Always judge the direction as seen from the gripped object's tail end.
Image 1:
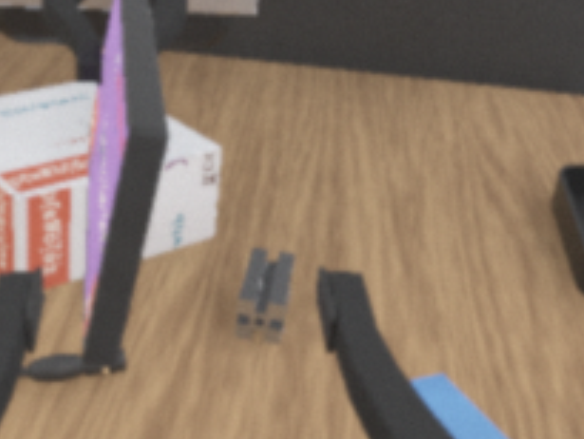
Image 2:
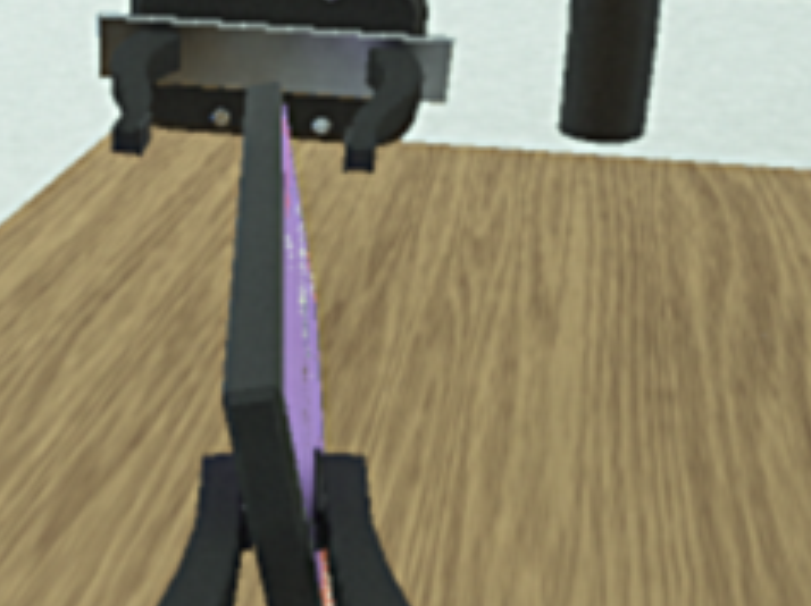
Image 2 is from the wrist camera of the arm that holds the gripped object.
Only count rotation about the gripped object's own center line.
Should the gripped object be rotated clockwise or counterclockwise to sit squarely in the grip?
Clockwise
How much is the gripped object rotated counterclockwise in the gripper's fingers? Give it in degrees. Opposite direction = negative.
+9
